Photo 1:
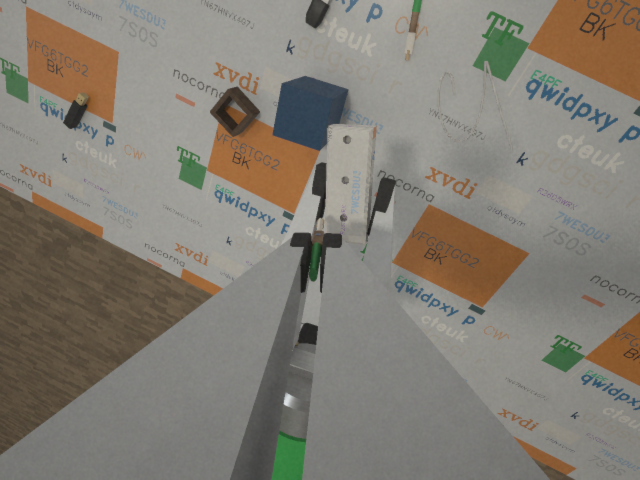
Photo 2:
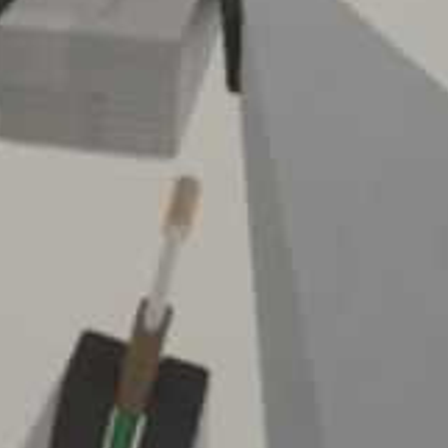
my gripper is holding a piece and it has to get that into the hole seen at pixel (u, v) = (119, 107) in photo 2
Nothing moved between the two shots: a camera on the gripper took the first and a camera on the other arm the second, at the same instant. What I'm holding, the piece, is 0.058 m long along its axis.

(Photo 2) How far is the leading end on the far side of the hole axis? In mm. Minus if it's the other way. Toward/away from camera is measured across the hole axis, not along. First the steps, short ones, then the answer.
Photo 2: leading end at (188, 182), hole at (119, 107)
Photo 1: leading end at (320, 221), hole at (343, 218)
Let g be the gap along the axis, d the offset away from photo 2's camera, and s the offset to the right in photo 2
s ≈ 9.2 mm
In photo 2 it looks 9.7 mm out along the axis: 0.89 g - 0.45 d + 0.02 s = 9.7
In photo 1 it looks 7.1 mm out along the axis: 0.35 g - 0.89 d + 0.28 s = 7.1
Solving: g = 10.1 mm, d = -1.1 mm
Answer: -1.1

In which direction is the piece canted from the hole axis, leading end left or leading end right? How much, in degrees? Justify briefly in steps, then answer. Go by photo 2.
Leading end at (188, 182)
30 mm back along its center line: (141, 363)
If it were straight, that would be at (183, 375)
The difference has a component of 41.8 px left
At about 7.19 px/mm, that's 41.8 / 7.19 = 5.8 mm
Its tail end leans asin(5.8 / 30) = 11° that way, so its leading end points right
Answer: 11° right

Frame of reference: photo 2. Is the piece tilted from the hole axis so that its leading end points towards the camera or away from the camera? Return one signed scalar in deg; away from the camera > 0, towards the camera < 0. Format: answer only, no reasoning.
-3
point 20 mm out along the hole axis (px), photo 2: (118, 243)
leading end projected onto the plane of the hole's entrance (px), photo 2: (190, 113)
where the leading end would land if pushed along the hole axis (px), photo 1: (325, 215)
